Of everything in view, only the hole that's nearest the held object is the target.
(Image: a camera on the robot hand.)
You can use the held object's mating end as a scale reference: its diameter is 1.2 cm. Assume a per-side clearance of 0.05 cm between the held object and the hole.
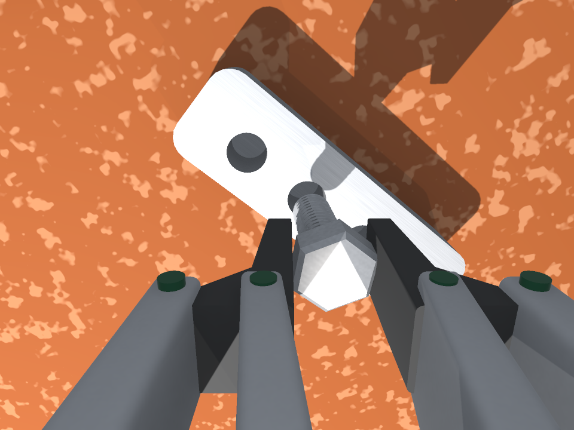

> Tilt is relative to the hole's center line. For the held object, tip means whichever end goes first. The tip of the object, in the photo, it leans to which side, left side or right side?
left
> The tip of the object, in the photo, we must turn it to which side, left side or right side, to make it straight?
right
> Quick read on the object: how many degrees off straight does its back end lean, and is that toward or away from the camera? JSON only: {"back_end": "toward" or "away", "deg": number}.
{"back_end": "away", "deg": 3}
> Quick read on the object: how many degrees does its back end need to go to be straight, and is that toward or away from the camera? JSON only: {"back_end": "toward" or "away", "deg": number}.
{"back_end": "toward", "deg": 3}
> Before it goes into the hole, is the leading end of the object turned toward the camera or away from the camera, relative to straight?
toward
